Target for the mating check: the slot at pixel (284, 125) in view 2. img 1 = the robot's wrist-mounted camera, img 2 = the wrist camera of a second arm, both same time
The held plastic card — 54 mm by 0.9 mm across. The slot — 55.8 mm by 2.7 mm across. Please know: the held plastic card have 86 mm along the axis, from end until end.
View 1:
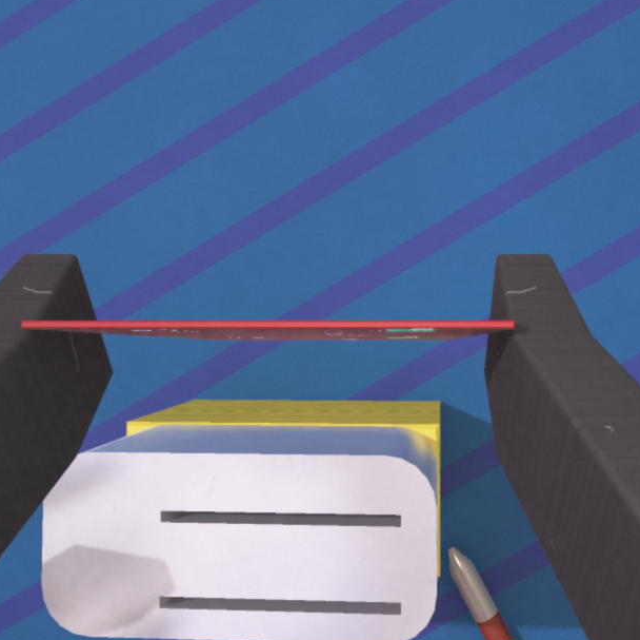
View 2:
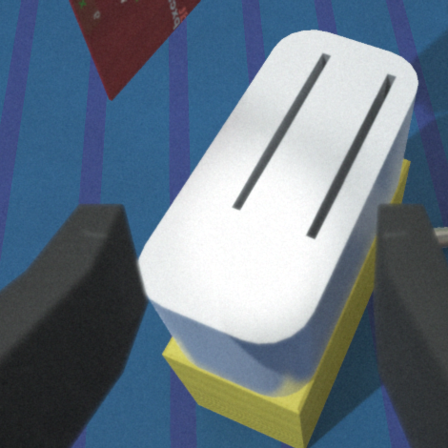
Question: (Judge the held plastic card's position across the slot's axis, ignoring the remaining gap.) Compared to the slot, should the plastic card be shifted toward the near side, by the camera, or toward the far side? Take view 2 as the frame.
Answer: Toward the near side, 34.4 mm.
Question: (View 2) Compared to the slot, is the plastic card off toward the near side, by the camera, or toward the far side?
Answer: Toward the far side, 34.4 mm.
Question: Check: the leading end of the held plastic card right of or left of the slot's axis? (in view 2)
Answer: left
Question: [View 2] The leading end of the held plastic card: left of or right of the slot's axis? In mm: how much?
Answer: left, 26.1 mm
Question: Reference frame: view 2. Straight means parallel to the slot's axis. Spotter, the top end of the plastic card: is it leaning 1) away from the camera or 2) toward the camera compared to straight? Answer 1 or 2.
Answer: 1
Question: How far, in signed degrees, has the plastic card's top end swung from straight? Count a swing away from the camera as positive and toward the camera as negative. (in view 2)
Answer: +5°
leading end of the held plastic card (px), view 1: (331, 338)
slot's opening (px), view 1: (279, 518)
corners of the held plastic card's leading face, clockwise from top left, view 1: (217, 336), (444, 336), (444, 340), (217, 340)
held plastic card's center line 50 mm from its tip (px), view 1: (305, 332)
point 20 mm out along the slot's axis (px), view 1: (257, 545)
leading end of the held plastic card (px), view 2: (167, 37)
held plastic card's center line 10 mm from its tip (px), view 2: (159, 5)
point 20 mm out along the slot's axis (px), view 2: (280, 70)
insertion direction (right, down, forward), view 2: [-0.02, 0.49, 0.87]
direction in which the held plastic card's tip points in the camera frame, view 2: [-0.01, 0.56, 0.83]
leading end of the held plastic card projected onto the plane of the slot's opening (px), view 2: (170, 47)
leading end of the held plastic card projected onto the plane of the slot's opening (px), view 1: (333, 337)
